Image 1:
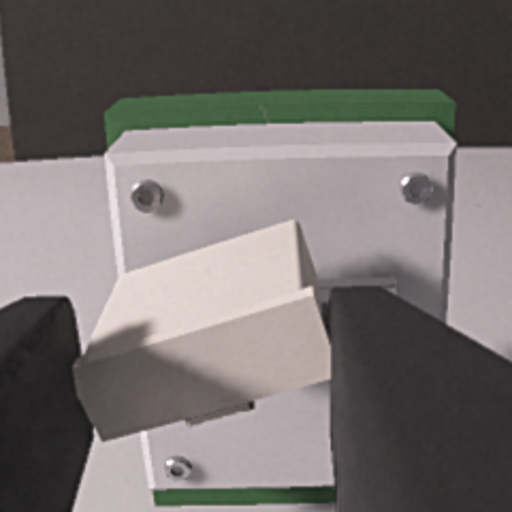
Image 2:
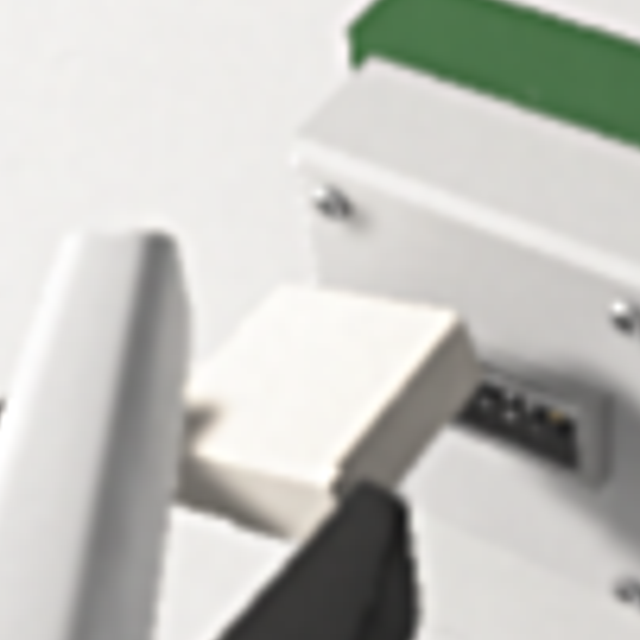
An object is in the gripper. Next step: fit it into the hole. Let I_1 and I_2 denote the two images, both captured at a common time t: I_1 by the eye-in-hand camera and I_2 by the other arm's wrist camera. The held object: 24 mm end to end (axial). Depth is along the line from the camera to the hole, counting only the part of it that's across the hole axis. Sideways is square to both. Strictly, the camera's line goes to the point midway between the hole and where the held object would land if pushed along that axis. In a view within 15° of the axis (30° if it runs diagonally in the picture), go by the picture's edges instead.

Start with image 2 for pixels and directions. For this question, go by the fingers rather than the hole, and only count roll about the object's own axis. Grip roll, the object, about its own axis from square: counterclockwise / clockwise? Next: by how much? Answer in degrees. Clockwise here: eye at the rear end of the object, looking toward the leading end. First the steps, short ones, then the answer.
Across its leading end, its midline runs from [368, 296] to [394, 360]
Square in the fingers, that would run from [378, 299] to [385, 357]
So it's rolled about 16° counterclockwise
Final answer: counterclockwise, 16 degrees
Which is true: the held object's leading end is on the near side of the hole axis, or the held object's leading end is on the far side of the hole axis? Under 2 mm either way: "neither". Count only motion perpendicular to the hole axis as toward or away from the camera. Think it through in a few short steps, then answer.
Image 2: leading end at [381, 329], hole at [477, 404]
Image 1: leading end at [216, 276], hole at [289, 332]
Let g be the gap along the axis, d the offset away from image 2's camera, and s the offset to the right in image 2
s ≈ -12.5 mm
In image 2 it looks 0.1 mm out along the axis: 0.84 g + 0.54 d + 0.02 s = 0.1
In image 1 it looks -7.3 mm out along the axis: 0.45 g + 0.78 d + 0.43 s = -7.3
Solving: g = 3.2 mm, d = -4.3 mm
Final answer: near side
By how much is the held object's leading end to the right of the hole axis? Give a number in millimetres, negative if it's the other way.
-12.5
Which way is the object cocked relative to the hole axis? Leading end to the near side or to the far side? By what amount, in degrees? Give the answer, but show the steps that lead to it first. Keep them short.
If it were straight, the object would be seen about 57° from end-on
It's seen about 57° from end-on
Its rear end leans 57 - 57 = 0°
Final answer: 0 degrees
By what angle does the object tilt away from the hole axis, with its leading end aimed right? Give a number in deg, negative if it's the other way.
0
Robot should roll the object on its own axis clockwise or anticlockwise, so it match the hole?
clockwise
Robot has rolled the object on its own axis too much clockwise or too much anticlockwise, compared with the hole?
anticlockwise
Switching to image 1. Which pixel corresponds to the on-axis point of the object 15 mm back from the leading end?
[207, 330]
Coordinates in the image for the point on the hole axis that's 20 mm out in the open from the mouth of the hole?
[292, 414]
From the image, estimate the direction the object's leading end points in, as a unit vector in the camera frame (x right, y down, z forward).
[-0.03, -0.43, 0.90]
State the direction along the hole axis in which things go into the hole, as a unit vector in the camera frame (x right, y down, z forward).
[-0.02, -0.43, 0.90]
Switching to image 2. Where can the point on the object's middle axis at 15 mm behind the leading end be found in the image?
[297, 427]
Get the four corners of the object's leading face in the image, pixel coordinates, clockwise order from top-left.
[279, 282], [463, 312], [488, 377], [307, 344]
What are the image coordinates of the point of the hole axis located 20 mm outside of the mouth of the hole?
[370, 539]
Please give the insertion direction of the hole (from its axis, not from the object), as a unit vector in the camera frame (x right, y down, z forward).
[0.52, -0.59, 0.62]
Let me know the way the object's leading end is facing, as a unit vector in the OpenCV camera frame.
[0.51, -0.59, 0.63]
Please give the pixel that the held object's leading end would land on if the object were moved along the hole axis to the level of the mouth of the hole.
[398, 310]
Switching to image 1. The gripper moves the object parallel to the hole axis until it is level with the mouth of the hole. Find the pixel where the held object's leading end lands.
[218, 267]
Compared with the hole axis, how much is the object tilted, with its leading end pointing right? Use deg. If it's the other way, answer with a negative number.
0
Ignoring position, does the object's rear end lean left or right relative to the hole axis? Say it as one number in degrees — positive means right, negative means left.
0
